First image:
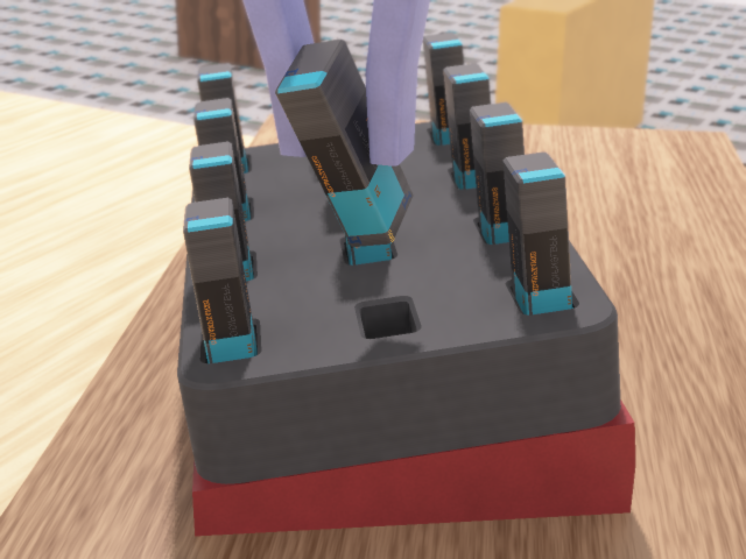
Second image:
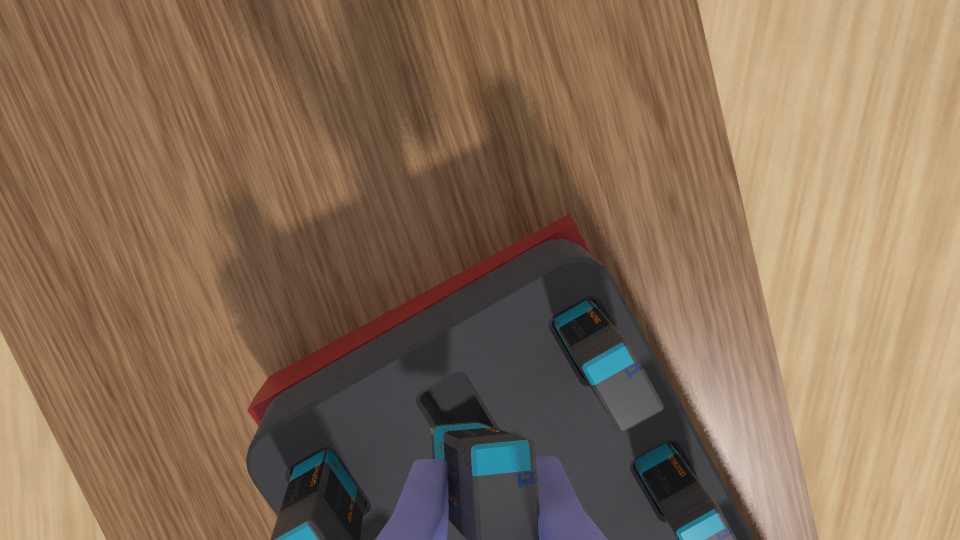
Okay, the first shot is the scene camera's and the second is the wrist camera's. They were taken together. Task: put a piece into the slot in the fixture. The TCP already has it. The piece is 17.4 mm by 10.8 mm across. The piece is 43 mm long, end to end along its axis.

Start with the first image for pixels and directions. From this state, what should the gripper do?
Swing the piece's tail end 15° to the right and 14° away from the viewer, pivoting on its tip. Roll it 29° anticlockwise, as seen from its tail end. Shift the piece 1.7 mm to the left. Then guide it straight in.

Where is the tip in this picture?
x=383, y=222

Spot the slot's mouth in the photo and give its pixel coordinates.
x=387, y=316

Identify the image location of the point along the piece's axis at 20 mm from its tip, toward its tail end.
x=350, y=152

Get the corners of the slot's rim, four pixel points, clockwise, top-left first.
x=358, y=304, x=407, y=296, x=418, y=330, x=366, y=337

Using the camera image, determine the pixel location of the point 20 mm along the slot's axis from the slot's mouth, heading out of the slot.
x=377, y=238

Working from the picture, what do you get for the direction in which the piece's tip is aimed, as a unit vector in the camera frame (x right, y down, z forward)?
[0.36, 0.73, 0.59]

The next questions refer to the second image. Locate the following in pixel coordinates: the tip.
x=457, y=464

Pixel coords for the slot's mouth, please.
x=458, y=416

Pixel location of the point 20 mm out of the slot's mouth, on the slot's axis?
x=463, y=452

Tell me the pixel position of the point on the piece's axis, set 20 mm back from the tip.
x=477, y=477

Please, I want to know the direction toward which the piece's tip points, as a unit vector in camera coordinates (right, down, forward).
[-0.22, 0.11, 0.97]

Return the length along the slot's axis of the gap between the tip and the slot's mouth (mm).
23.7

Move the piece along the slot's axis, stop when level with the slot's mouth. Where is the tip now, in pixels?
x=452, y=420

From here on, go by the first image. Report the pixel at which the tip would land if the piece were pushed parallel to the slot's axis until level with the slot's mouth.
x=394, y=315
